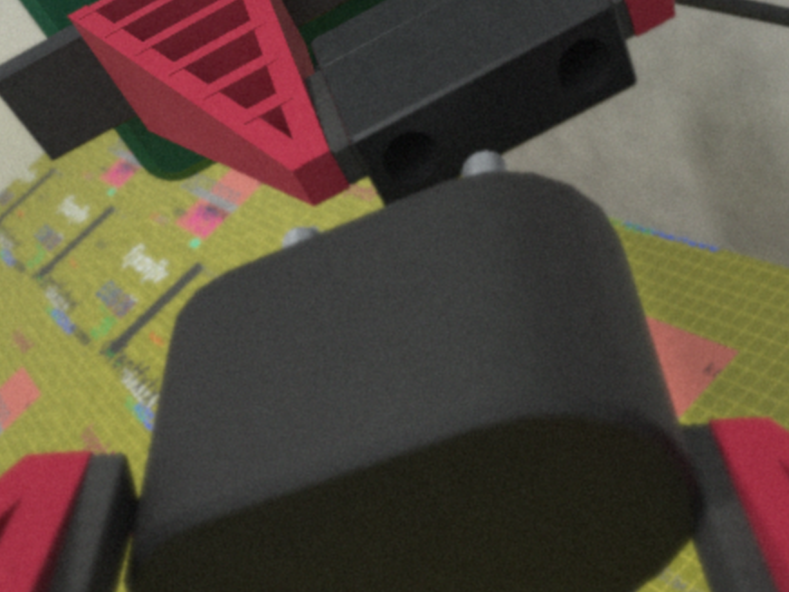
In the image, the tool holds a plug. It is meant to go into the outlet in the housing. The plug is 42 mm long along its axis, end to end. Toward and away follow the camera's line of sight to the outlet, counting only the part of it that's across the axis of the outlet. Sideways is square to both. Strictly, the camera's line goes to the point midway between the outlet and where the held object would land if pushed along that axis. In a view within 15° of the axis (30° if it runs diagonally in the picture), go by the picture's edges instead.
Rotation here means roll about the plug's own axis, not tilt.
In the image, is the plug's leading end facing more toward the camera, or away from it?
Away

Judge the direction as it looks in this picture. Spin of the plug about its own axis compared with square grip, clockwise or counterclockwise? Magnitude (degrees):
23° counterclockwise
